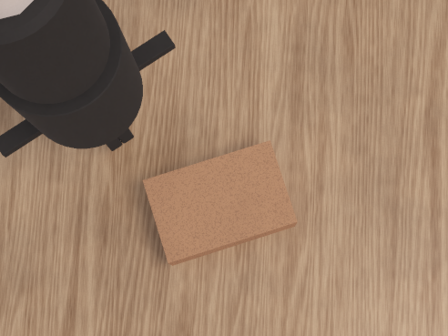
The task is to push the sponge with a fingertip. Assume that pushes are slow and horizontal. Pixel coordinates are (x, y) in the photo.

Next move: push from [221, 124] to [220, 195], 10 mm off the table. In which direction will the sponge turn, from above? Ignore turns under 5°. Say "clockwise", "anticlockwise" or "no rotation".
no rotation
